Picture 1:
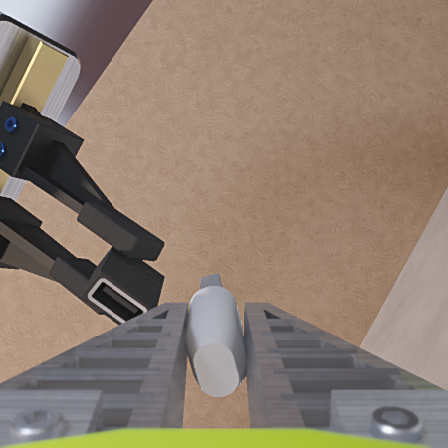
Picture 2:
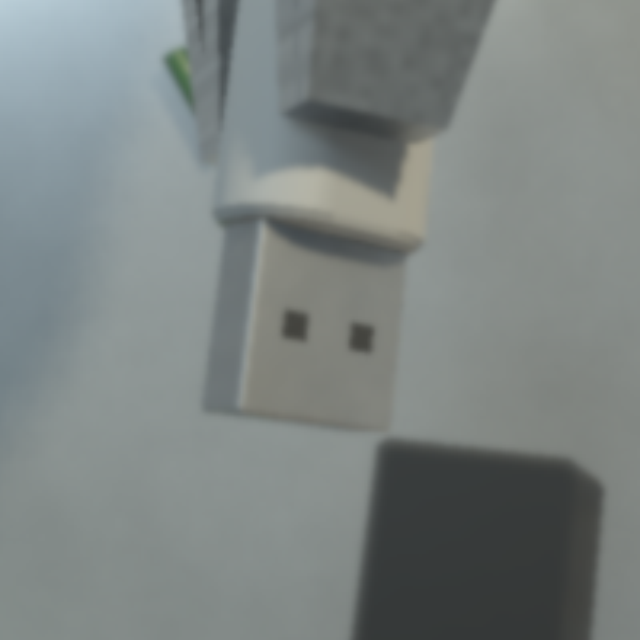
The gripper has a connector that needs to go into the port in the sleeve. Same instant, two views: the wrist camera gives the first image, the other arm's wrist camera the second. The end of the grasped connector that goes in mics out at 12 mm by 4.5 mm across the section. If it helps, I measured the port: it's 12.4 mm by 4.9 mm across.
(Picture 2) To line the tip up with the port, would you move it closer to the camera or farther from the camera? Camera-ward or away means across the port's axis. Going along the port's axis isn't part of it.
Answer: closer
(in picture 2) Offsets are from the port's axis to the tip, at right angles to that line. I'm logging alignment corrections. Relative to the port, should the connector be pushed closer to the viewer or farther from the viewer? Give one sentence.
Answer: It should be pushed closer to the viewer.
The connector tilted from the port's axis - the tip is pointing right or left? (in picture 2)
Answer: right
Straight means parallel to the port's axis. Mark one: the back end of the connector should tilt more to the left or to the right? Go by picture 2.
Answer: right
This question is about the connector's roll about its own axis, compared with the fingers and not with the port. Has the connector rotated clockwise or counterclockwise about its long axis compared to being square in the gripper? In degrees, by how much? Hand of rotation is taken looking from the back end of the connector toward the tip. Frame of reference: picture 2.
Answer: 15 degrees counterclockwise
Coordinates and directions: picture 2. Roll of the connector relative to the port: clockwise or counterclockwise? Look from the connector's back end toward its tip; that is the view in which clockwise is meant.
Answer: clockwise
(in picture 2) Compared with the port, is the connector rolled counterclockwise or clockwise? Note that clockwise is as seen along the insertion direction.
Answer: clockwise
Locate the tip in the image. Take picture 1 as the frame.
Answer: (216, 298)
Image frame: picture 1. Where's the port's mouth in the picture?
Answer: (117, 303)
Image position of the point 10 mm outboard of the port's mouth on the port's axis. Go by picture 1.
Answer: (110, 320)
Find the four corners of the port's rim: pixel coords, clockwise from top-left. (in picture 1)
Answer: (102, 280), (144, 311), (132, 326), (90, 296)
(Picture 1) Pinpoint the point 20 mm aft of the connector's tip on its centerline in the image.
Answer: (216, 332)
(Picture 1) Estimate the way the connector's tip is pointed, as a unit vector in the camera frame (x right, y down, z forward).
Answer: [0.00, -0.21, 0.98]
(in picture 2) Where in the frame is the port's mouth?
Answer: (503, 459)
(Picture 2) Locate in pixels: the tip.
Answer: (297, 423)
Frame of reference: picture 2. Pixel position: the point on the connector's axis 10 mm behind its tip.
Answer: (315, 267)
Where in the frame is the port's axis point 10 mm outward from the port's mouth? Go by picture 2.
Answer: (524, 260)
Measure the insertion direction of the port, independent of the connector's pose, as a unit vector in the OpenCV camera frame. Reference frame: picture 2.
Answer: [-0.12, 0.95, -0.28]
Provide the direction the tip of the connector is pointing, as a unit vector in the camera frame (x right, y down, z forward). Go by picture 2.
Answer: [-0.09, 0.96, -0.27]
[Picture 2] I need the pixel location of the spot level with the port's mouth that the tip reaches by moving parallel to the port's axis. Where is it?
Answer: (293, 449)
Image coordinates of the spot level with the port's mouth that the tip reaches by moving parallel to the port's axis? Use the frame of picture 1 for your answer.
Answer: (216, 295)
